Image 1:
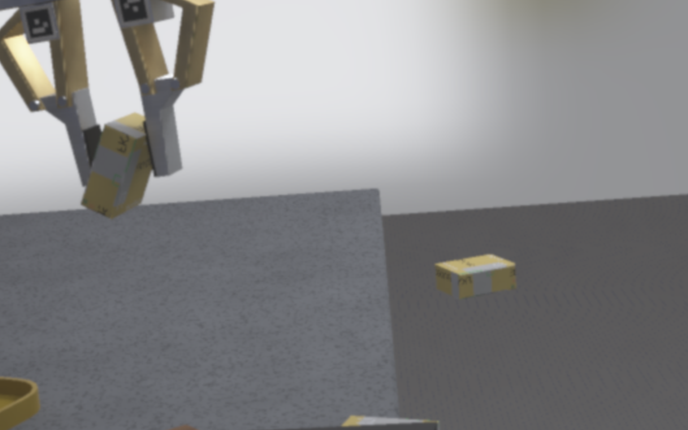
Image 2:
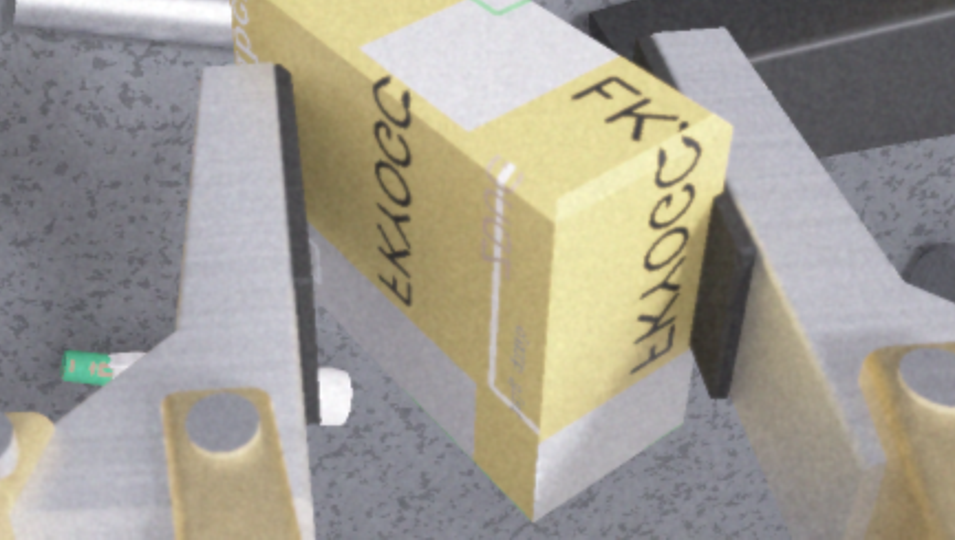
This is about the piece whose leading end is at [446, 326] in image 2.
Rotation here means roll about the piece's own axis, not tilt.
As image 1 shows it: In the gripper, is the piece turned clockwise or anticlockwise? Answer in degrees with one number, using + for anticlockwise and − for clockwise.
-30.9

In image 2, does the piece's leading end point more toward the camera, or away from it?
Away

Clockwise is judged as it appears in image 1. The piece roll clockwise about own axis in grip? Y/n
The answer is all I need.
Yes
